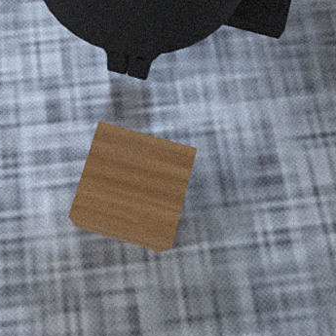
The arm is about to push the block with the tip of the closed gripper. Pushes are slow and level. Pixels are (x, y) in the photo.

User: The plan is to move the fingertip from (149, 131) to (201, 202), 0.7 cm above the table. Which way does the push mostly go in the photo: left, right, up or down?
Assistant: down

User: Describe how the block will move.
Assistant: It slides, and turns clockwise by about 30° (seen from above).
